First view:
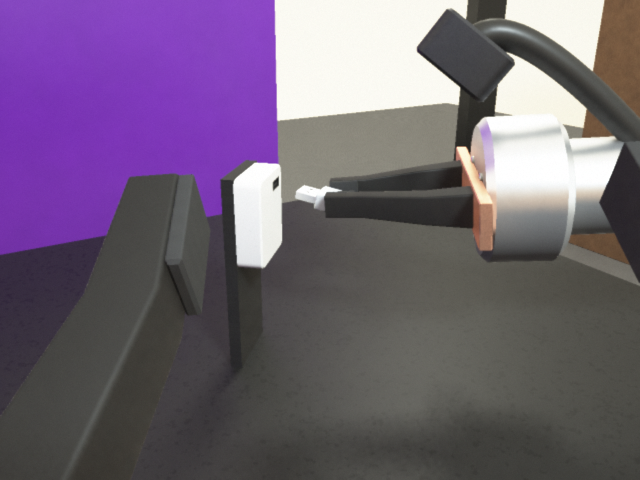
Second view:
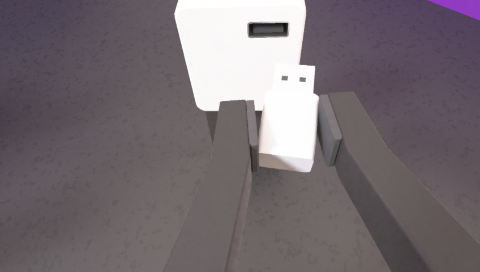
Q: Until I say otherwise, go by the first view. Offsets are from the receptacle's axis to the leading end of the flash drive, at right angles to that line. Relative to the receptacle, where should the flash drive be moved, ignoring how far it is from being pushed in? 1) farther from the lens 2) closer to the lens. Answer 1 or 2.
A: 2

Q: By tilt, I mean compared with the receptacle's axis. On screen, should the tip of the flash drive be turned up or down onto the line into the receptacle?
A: down

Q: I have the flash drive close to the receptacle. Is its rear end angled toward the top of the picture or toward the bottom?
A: Bottom

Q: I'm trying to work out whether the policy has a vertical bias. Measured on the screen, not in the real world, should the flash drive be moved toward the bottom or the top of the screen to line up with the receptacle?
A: Top

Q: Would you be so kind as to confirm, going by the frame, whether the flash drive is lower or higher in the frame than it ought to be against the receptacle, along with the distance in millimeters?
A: Lower, 3.8 mm

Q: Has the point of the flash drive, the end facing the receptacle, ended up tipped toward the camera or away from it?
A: Away from it

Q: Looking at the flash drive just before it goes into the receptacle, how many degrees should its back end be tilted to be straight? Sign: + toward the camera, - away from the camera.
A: -5°
